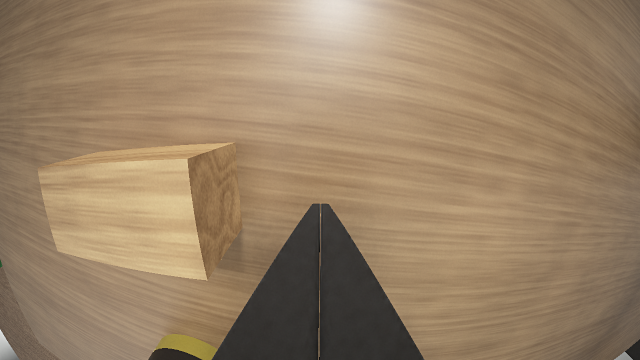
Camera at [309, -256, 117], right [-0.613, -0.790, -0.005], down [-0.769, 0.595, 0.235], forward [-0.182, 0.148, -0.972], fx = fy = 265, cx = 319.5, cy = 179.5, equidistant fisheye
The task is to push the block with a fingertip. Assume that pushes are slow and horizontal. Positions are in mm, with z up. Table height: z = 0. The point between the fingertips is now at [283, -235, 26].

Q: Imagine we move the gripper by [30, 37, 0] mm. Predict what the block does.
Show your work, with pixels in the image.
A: The push goes from [320, 210] to [198, 206].
In the image, it goes mostly left.
The center of mass is at [133, 199].
The push's line passes through the center of mass.
Pushing left, through the center of mass, slides it with almost no turn.
Answer: It slides along with almost no turn.

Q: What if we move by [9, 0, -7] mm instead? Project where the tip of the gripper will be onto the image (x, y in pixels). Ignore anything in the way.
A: [306, 187]

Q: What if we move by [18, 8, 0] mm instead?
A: [273, 186]

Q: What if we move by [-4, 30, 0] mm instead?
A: [268, 260]
